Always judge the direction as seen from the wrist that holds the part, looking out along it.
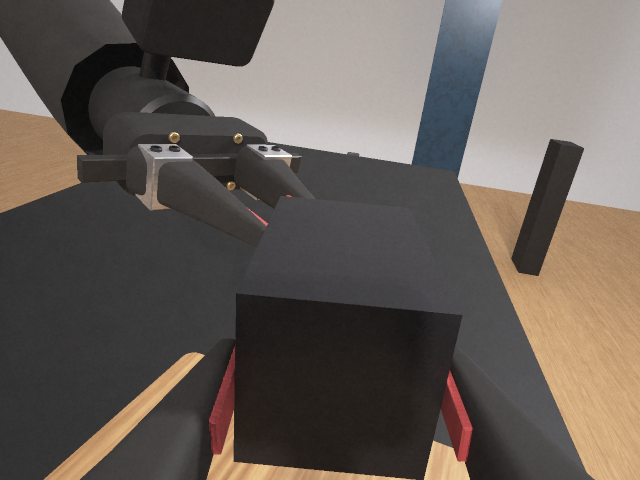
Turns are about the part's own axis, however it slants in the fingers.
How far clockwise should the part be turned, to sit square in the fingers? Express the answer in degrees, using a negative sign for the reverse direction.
-4

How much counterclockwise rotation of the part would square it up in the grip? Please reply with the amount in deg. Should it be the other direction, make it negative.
4
